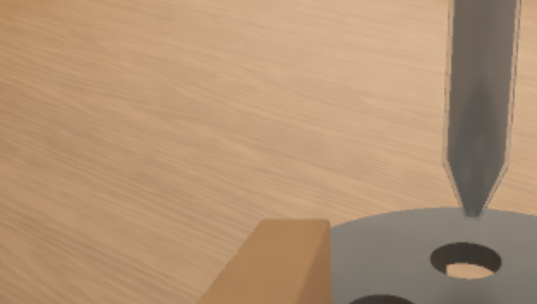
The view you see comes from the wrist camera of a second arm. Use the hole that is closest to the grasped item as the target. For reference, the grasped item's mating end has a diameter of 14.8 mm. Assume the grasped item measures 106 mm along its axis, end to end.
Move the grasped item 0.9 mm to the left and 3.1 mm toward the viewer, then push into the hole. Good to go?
Yes. It's already straight, so go ahead.

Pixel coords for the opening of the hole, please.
[466, 259]

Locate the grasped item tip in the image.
[472, 217]

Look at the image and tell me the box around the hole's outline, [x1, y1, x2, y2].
[429, 242, 501, 278]

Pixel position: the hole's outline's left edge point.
[430, 257]

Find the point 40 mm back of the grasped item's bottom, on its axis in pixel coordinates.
[482, 42]

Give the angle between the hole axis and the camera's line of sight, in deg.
60°

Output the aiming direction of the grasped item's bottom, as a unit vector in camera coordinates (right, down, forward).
[-0.04, 0.94, 0.33]

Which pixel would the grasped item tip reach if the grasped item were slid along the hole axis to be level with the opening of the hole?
[470, 253]

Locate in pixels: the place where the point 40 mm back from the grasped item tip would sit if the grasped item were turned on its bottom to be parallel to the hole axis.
[482, 42]

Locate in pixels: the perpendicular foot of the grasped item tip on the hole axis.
[468, 223]
